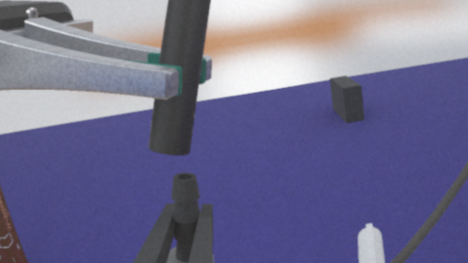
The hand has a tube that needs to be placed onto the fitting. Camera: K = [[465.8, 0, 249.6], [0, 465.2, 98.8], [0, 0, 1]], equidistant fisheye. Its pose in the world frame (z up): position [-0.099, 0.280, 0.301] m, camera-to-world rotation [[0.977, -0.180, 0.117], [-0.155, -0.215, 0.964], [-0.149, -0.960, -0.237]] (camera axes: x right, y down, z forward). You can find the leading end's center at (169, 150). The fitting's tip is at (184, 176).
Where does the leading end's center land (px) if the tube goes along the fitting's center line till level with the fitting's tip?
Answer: (170, 176)

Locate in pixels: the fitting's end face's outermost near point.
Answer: (185, 181)

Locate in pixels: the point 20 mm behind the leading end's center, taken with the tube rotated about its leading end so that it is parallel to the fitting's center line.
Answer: (165, 75)

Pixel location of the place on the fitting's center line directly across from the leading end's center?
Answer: (183, 150)

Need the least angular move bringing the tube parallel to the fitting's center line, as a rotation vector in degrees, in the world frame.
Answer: [7, -9, -1]

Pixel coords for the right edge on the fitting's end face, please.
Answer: (196, 176)

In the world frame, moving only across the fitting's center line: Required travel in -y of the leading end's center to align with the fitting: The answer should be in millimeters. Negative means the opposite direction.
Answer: 0

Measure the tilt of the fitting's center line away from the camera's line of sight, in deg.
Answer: 68

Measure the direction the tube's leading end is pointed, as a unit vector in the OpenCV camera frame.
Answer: [-0.14, 0.99, 0.08]

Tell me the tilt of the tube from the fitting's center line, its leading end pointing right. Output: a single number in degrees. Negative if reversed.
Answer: -9

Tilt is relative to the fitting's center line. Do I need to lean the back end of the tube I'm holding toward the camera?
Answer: Yes.

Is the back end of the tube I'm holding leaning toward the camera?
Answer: No.

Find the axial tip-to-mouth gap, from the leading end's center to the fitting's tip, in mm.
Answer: 7

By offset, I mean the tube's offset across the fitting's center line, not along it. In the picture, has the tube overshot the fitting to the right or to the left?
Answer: It has overshot to the left.

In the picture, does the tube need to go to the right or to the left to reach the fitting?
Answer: It needs to go to the right.

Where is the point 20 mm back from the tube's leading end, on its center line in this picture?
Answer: (178, 74)

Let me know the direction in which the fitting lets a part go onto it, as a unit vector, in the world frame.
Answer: [-0.15, 0.00, -0.99]

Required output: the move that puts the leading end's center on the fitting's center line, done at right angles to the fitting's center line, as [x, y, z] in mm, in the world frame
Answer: [3.7, -0.3, -0.6]

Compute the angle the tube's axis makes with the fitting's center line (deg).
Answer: 12
